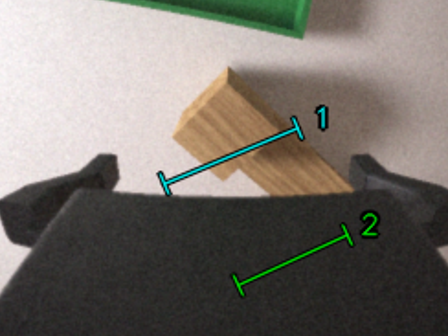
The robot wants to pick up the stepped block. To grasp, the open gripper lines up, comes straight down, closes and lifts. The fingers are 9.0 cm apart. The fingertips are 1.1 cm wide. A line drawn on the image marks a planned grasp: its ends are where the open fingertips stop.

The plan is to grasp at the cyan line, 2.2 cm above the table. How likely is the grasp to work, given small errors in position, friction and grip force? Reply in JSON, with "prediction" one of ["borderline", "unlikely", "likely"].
{"prediction": "unlikely"}
